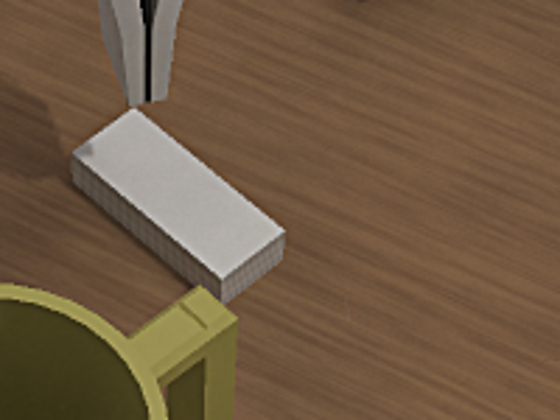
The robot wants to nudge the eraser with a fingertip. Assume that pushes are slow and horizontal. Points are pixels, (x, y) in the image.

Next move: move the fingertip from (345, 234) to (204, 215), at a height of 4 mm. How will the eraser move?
It slides, and turns clockwise by about 25° (seen from above).
